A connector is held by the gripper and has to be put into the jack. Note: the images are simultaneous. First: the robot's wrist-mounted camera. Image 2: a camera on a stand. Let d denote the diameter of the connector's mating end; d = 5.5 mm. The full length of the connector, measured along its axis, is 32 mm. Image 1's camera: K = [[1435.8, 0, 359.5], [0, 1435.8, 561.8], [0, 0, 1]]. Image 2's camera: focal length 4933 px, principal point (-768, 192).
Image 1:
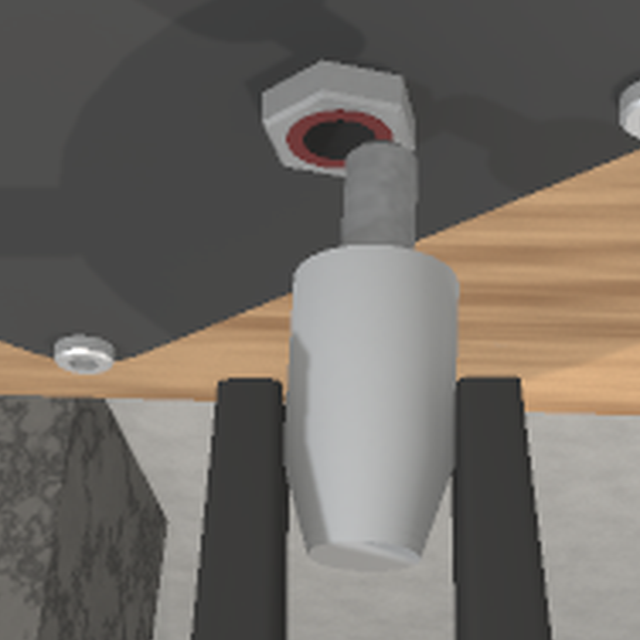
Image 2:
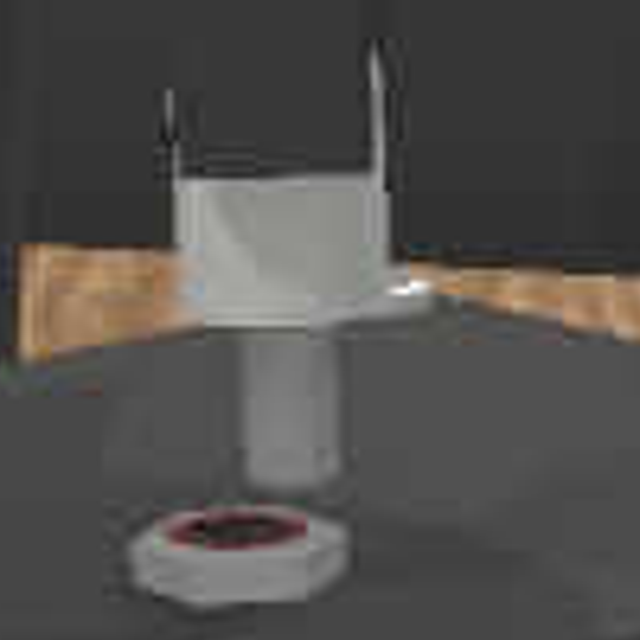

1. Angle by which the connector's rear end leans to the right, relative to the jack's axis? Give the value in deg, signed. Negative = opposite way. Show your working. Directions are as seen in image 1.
Tip at (382, 153)
30 mm back along its center line: (365, 527)
If it were straight, that would be at (386, 527)
The difference has a component of 21.4 px to the left
At about 14.02 px/mm, that's 21.4 / 14.02 = 1.5 mm
Its rear end leans asin(1.5 / 30) = 3° that way, so its tip points to the right
=> -3

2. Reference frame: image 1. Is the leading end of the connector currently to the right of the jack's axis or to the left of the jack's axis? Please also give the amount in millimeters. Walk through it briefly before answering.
Tip at (382, 153), jack at (340, 140)
Gap along the axis ≈ 3.5 mm
Pushed straight in, it lands at (381, 112)
Its miss has a component of 41.9 px to the right
Scale that way ≈ 12.69 px/mm
Offset = 41.9 / 12.69 = 3.3 mm
=> right, 3.3 mm

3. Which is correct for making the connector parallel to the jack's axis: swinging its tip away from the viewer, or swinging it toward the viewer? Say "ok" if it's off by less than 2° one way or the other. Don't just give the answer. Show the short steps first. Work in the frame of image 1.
If it were straight, the connector would be seen about 59° from end-on
It's seen about 59° from end-on
Its rear end leans 59 - 59 = 0°
=> ok

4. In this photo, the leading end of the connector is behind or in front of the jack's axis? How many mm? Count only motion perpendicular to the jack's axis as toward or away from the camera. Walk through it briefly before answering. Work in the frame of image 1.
Image 1: tip at (382, 153), jack at (340, 140)
Image 2: tip at (293, 488), jack at (237, 530)
Let g be the gap along the axis, d the offset away from image 1's camera, and s the offset to the right in image 1
s ≈ 3.3 mm
In image 1 it looks 1.0 mm out along the axis: 0.85 g + 0.53 d - 0.01 s = 1.0
In image 2 it looks 3.5 mm across the axis (right is positive): -1.0 d - 0.1 s = 3.5
Solving: g = 3.6 mm, d = -3.8 mm
=> in front, 3.8 mm
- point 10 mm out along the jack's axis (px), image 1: (340, 253)
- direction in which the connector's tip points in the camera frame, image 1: [0.04, -0.96, 0.26]
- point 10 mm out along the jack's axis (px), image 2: (229, 372)
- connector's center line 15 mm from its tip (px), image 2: (282, 243)
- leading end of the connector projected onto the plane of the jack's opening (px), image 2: (296, 544)
